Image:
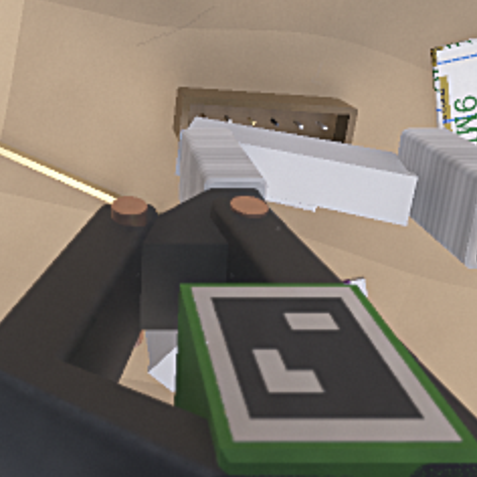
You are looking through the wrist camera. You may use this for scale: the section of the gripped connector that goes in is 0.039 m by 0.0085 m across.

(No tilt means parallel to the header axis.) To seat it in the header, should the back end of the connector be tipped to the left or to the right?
right

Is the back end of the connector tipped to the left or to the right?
left

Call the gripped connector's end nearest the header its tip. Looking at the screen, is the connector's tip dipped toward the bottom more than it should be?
Yes

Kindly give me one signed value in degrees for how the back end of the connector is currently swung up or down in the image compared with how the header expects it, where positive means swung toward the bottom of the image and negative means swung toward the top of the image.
-3°

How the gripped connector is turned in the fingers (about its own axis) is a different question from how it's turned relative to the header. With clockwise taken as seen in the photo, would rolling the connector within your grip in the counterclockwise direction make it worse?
No

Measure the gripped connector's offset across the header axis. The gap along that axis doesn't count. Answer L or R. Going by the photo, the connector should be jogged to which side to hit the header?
R

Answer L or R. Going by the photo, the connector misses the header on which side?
L

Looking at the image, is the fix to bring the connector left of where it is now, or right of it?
The fix is to bring it right.
